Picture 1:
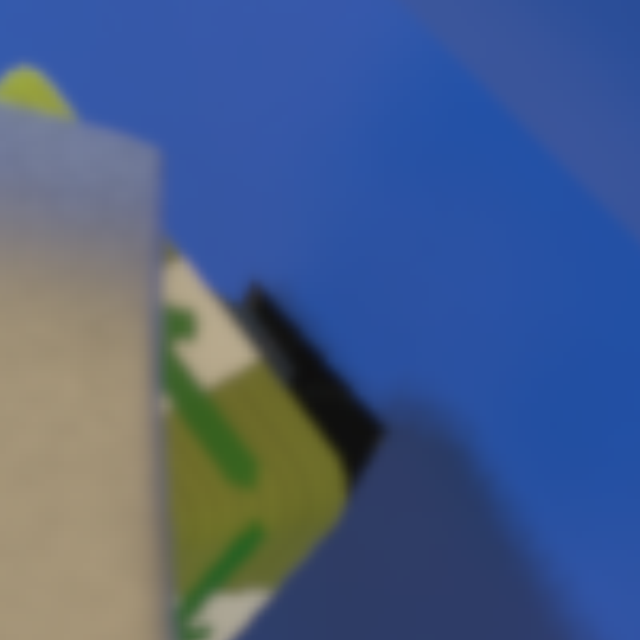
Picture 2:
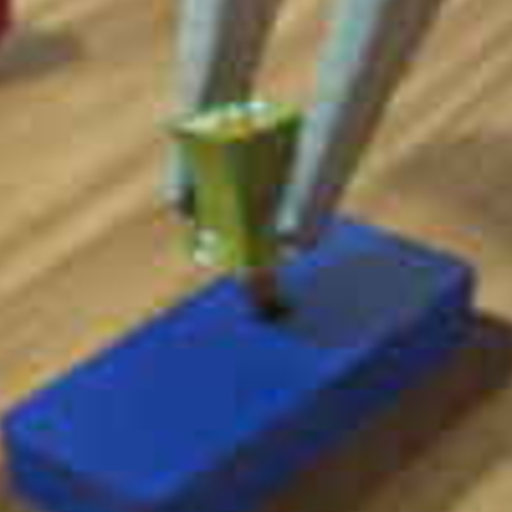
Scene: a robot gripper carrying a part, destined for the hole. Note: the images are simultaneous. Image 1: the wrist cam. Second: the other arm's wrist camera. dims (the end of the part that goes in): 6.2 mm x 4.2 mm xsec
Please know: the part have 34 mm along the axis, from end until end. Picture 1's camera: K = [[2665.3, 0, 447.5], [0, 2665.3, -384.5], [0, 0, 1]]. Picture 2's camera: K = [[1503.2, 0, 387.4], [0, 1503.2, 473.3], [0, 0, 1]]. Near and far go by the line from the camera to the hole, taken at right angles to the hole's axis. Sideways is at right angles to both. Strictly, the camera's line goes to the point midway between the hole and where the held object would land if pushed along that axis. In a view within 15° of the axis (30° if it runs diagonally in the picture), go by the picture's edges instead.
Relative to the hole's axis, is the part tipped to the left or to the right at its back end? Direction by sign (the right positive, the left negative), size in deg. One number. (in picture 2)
-2.4

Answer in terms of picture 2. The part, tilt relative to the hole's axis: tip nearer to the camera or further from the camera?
Nearer

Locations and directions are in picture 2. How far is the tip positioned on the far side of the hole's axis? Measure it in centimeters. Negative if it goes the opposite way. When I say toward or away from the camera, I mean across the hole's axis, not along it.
-0.04

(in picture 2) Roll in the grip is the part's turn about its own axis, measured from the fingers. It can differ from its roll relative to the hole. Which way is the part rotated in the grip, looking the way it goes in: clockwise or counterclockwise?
clockwise

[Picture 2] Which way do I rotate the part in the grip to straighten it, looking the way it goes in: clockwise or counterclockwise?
counterclockwise
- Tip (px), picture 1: (255,354)
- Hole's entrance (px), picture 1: (290,406)
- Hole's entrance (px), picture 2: (273,311)
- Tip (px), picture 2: (260,308)
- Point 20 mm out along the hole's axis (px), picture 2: (264,207)
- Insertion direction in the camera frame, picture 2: [0.02, 0.78, 0.62]
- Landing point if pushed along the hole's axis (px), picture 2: (260,313)
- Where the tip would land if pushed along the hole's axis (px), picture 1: (274,346)

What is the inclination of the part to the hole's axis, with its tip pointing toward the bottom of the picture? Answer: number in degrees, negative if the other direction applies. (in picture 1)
0.1
